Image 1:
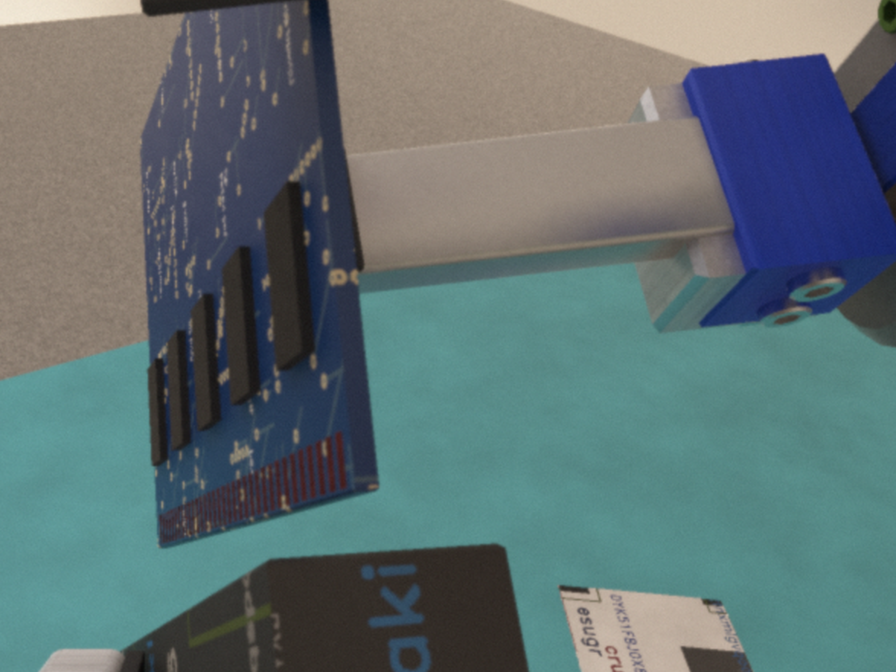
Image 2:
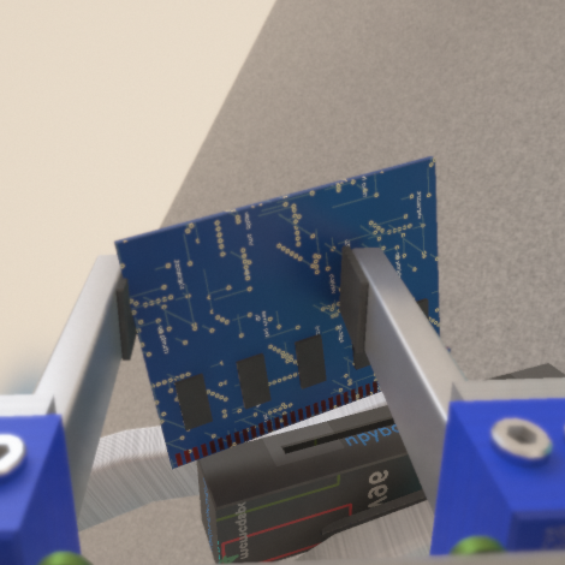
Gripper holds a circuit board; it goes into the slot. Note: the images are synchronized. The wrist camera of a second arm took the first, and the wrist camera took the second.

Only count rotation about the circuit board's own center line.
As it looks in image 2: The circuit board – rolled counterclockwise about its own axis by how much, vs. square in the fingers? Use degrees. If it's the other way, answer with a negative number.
+17
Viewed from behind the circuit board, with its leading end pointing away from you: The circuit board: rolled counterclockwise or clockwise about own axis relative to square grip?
Counterclockwise
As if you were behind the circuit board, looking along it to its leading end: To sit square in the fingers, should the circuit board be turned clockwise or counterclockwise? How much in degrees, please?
Clockwise, 17°
